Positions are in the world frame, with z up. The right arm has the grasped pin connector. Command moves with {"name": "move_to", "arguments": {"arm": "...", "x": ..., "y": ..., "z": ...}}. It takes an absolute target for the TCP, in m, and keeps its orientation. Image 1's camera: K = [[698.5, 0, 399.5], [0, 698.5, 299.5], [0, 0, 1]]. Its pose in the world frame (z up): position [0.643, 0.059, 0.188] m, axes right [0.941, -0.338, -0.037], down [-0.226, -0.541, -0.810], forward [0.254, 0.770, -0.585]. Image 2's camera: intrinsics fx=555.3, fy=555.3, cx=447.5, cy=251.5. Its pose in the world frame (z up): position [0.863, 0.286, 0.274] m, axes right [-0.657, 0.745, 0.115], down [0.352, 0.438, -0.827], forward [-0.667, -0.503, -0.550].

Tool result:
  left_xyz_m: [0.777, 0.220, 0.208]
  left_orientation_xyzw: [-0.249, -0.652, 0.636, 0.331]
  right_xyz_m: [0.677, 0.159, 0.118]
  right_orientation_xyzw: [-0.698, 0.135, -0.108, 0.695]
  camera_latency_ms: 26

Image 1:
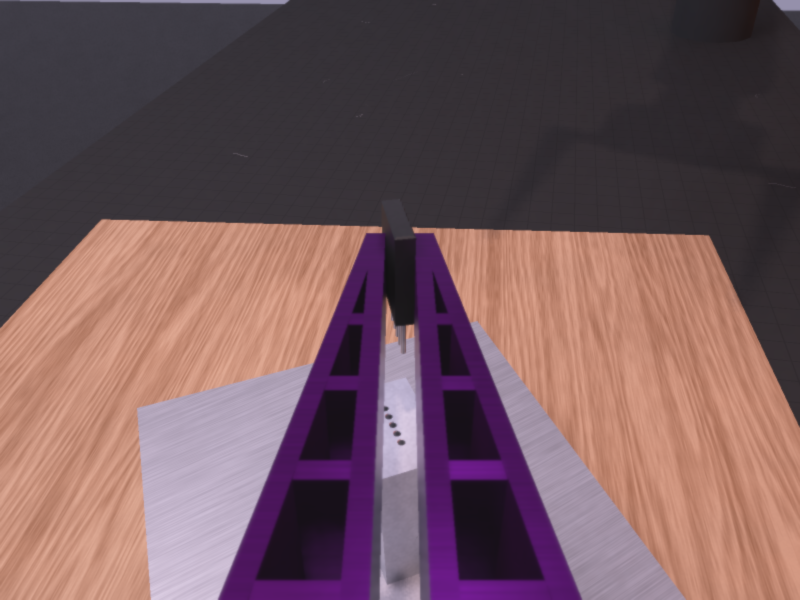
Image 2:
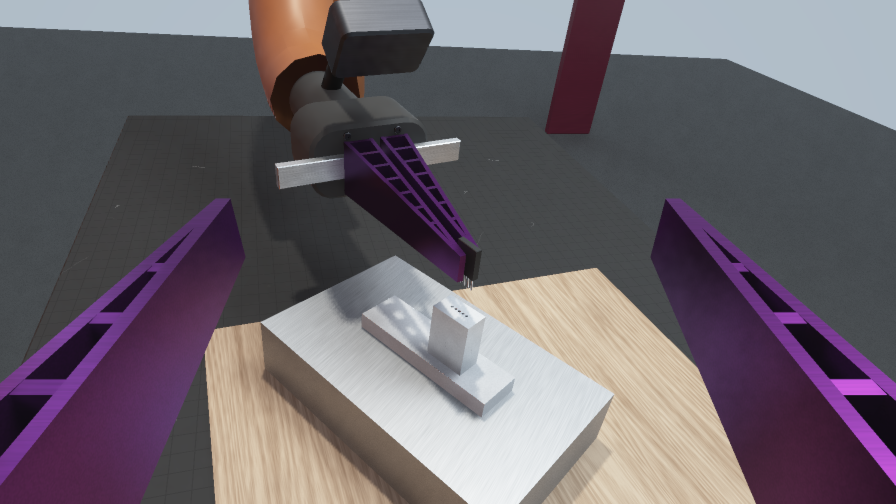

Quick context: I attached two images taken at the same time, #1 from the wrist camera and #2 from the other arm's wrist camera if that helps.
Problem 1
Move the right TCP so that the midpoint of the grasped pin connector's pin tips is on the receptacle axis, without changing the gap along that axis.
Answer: {"name": "move_to", "arguments": {"arm": "right", "x": 0.674, "y": 0.157, "z": 0.118}}

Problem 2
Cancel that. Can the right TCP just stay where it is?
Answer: {"name": "move_to", "arguments": {"arm": "right", "x": 0.677, "y": 0.159, "z": 0.118}}
